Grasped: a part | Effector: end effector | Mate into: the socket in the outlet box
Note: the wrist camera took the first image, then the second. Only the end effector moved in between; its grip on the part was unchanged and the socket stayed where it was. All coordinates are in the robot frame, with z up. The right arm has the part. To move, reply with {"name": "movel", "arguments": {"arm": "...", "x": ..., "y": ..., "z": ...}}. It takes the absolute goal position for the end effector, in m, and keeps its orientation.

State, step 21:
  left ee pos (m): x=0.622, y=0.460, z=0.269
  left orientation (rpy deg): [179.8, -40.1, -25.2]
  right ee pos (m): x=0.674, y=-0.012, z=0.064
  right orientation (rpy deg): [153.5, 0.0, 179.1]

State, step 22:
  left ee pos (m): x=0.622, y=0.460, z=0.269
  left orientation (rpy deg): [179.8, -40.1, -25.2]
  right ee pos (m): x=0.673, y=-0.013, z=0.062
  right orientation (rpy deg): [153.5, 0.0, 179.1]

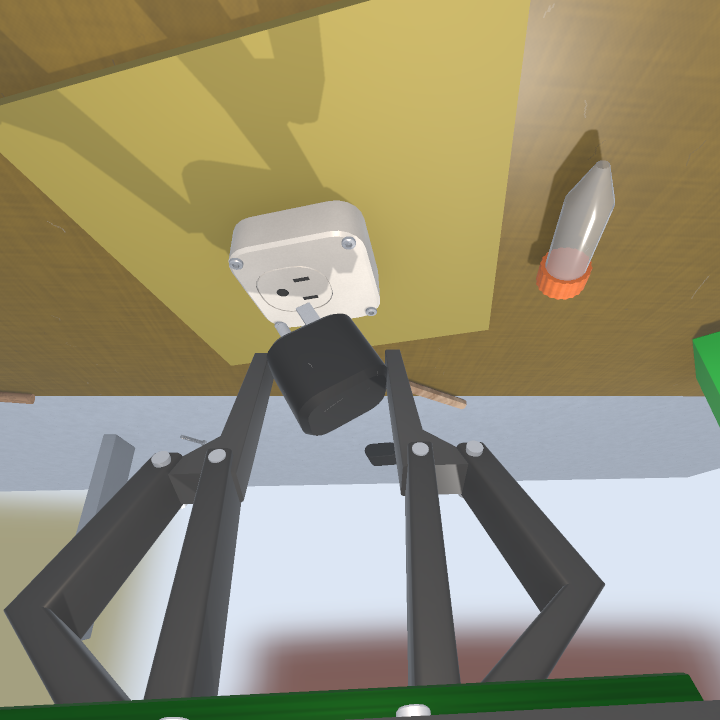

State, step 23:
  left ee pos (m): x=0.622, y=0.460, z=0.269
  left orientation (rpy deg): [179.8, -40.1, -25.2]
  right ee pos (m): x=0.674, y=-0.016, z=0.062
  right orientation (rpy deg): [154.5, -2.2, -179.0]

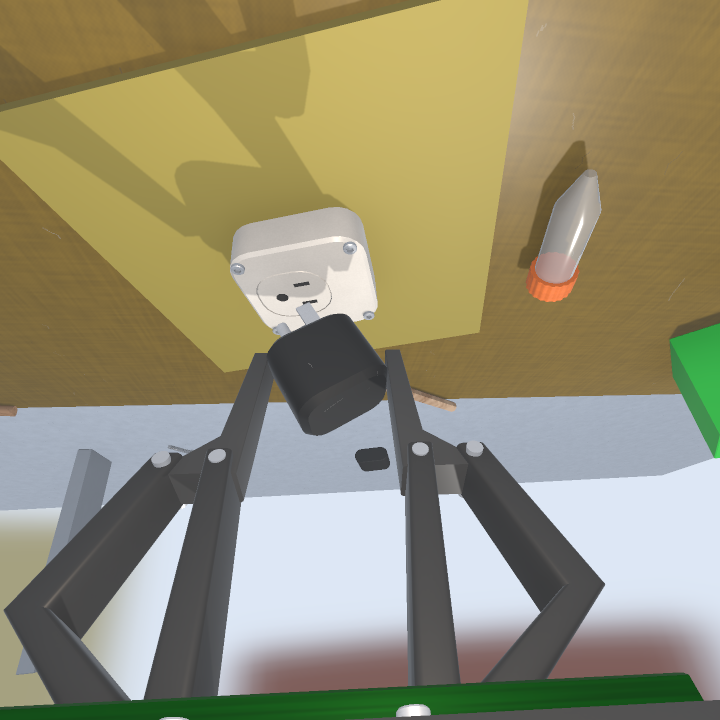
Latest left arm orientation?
[179.8, -40.1, -25.2]

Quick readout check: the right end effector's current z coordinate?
0.062
